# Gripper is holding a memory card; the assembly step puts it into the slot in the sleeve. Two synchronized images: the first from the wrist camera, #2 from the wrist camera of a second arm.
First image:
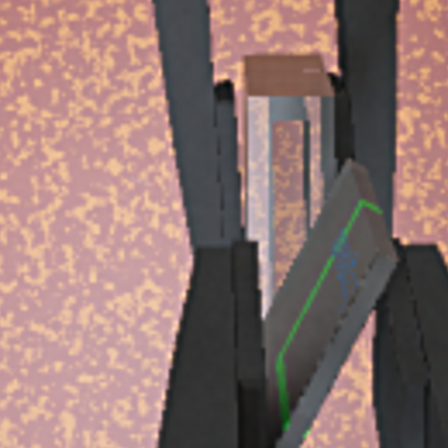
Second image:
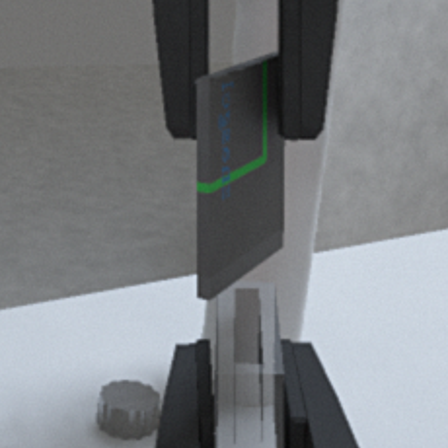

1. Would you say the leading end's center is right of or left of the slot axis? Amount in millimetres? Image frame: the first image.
right, 1 mm

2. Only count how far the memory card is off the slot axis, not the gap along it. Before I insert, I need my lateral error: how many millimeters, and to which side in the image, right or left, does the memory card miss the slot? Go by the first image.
1 mm, right

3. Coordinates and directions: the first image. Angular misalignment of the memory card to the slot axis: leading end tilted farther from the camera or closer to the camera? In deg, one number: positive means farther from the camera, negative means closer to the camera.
0

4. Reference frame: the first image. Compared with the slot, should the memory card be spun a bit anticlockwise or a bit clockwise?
anticlockwise

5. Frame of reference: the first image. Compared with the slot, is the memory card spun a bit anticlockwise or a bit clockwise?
clockwise

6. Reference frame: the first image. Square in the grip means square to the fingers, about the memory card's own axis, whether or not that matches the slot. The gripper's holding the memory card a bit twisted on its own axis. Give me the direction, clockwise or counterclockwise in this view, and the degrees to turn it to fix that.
Counterclockwise, 28°

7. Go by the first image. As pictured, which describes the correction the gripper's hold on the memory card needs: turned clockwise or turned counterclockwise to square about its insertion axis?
It needs to be turned counterclockwise.

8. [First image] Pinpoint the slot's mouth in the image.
(292, 240)

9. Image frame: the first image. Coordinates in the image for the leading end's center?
(303, 264)

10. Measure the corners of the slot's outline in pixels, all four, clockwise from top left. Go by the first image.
(272, 121), (309, 121), (311, 359), (274, 359)

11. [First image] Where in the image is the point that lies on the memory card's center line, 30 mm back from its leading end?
(322, 371)

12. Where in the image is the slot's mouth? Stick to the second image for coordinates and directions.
(247, 322)

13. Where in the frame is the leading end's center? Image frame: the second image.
(243, 271)

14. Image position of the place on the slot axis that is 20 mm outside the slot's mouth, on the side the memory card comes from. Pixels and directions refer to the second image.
(248, 197)

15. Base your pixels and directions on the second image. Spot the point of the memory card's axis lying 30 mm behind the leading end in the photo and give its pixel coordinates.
(243, 77)

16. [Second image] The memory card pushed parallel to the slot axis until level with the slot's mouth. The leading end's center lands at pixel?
(242, 322)

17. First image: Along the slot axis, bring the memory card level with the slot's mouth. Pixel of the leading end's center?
(298, 240)
